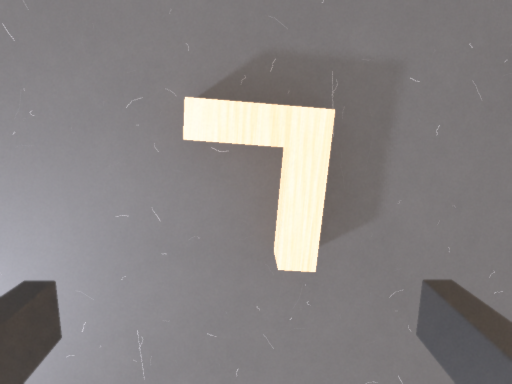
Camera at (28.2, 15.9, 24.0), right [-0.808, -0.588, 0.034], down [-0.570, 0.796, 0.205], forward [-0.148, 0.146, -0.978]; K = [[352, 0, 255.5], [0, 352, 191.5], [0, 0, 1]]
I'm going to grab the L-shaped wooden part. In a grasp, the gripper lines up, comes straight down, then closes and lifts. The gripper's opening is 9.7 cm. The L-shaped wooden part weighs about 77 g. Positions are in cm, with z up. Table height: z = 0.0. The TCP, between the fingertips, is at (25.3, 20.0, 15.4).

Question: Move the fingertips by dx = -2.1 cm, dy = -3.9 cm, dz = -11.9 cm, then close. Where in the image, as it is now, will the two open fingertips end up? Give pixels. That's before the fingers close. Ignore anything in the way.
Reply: (227, 170) and (390, 172)

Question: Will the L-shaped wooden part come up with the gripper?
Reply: No

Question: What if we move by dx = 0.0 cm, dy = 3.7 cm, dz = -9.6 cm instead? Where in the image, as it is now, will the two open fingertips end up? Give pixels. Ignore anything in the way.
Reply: (114, 268) and (291, 267)

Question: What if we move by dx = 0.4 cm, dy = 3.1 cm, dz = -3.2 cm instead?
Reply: (51, 323) and (315, 321)

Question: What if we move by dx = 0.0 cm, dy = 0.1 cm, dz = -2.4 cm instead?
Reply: (94, 274) and (382, 273)

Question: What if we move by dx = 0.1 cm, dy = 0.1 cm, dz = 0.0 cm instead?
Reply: (54, 310) and (414, 308)

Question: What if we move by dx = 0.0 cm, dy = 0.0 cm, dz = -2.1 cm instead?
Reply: (92, 275) and (388, 274)

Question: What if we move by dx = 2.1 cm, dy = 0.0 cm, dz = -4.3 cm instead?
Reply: (69, 220) and (325, 221)

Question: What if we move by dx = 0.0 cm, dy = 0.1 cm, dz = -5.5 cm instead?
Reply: (125, 241) and (355, 241)
